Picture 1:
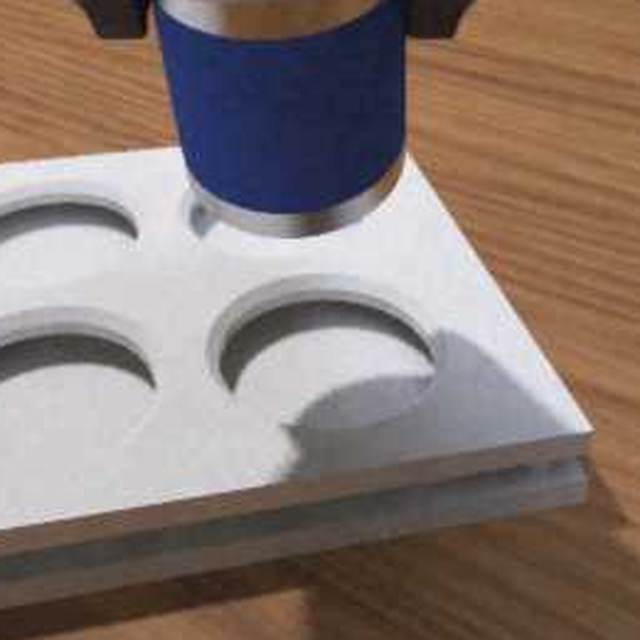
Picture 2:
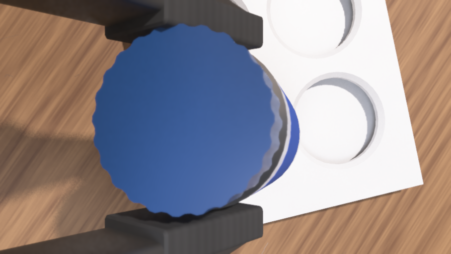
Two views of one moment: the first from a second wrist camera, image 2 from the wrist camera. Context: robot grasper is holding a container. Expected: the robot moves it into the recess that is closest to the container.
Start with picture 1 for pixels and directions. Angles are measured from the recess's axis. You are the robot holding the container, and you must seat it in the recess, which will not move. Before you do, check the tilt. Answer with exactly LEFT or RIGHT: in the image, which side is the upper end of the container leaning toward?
LEFT

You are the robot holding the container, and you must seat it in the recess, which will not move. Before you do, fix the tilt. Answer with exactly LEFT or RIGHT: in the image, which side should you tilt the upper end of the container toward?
RIGHT

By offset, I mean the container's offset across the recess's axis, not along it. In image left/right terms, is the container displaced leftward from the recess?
Yes

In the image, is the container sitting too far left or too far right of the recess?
Left

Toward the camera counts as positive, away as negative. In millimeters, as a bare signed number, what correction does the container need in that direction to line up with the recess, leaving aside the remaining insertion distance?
2.2

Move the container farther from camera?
No

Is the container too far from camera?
Yes

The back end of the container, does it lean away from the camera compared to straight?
No
